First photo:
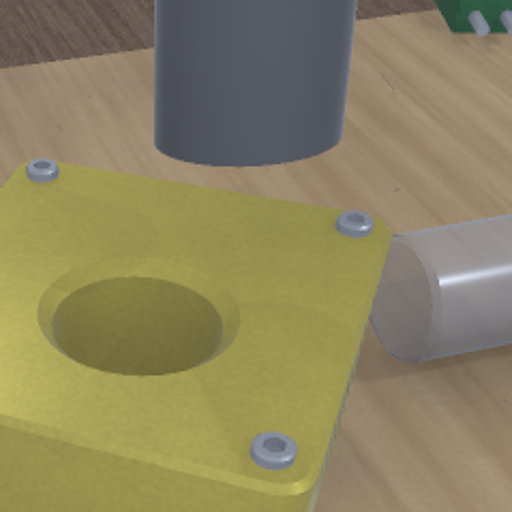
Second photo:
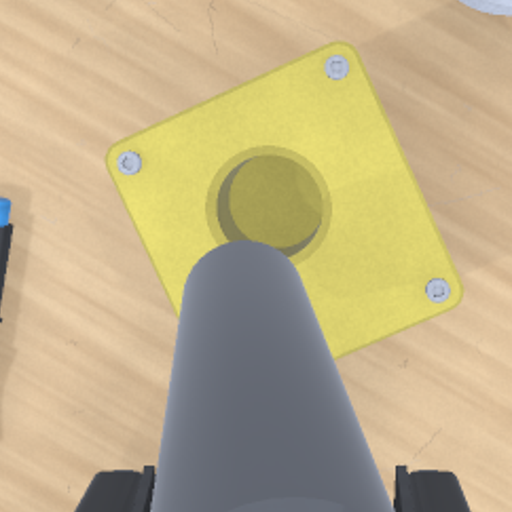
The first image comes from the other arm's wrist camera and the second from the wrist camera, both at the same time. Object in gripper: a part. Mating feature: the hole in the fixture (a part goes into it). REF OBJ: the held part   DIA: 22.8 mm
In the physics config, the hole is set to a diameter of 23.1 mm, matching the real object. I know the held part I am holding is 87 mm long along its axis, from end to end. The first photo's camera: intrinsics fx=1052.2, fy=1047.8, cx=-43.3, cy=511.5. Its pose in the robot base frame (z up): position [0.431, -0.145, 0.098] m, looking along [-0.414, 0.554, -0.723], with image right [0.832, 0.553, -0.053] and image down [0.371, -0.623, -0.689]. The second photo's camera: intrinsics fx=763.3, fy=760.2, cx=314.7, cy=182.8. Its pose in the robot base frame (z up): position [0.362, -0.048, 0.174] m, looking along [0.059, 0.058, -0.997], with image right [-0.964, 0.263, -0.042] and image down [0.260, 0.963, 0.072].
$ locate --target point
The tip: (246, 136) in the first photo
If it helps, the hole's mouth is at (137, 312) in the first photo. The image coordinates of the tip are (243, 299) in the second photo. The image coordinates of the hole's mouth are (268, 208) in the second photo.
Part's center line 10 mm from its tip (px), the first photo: (251, 52)
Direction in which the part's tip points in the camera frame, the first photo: [0.10, 0.80, 0.59]
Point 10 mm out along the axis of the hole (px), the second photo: (263, 214)
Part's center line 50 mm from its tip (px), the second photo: (258, 419)
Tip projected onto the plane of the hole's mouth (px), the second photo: (256, 278)
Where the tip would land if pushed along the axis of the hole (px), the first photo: (224, 275)

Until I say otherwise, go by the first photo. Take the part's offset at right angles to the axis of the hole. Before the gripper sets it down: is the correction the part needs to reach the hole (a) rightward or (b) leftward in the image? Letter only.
b

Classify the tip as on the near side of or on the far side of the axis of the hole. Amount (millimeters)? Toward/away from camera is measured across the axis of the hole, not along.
Far side, 10.5 mm

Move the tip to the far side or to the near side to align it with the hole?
Near side

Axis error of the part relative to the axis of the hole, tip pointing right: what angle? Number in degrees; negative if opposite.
5.1

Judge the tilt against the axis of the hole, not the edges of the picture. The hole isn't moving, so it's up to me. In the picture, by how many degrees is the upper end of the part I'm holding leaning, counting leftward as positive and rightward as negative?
5.1°

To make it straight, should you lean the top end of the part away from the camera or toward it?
toward

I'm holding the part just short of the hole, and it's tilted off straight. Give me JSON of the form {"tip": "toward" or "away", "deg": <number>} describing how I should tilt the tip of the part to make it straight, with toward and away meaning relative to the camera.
{"tip": "away", "deg": 9.4}

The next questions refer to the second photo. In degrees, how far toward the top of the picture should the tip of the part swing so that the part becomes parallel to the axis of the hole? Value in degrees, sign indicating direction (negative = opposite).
-4.5

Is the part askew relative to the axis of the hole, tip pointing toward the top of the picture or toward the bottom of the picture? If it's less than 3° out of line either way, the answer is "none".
Up

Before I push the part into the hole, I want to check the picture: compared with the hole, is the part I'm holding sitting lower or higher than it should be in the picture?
lower

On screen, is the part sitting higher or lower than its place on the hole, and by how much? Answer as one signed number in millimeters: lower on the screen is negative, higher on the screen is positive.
-15.0 mm
